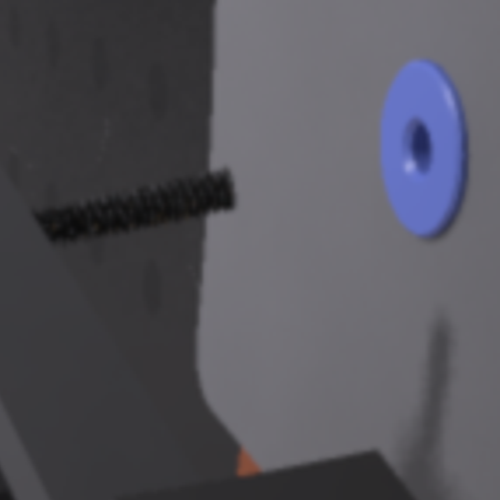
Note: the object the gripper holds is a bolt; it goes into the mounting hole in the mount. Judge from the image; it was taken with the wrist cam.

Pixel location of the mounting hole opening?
(416, 149)
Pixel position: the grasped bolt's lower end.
(231, 188)
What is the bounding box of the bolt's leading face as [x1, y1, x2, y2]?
[226, 166, 236, 210]
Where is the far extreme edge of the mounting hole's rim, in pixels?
(405, 151)
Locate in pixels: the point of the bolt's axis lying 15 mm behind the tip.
(62, 224)
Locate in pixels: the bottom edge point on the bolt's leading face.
(234, 210)
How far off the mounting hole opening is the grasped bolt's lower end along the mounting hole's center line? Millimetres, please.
20 mm
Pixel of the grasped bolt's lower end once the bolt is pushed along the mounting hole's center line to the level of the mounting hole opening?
(430, 164)
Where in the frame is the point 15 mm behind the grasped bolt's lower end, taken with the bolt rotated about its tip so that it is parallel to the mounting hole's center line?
(66, 203)
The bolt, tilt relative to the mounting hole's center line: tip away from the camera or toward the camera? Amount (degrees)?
toward, 12°
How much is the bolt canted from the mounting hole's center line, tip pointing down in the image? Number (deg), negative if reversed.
-7
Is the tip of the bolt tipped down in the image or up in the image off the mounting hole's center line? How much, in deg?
up, 7°
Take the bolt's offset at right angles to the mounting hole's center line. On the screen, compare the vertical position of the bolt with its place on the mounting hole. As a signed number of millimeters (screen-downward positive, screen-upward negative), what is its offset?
+1 mm
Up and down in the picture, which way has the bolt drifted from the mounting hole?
Down
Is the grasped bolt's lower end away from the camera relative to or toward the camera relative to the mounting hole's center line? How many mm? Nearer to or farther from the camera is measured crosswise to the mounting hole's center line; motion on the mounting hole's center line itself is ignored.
toward, 2 mm
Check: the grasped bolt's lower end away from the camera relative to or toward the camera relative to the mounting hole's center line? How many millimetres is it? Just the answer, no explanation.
toward, 2 mm
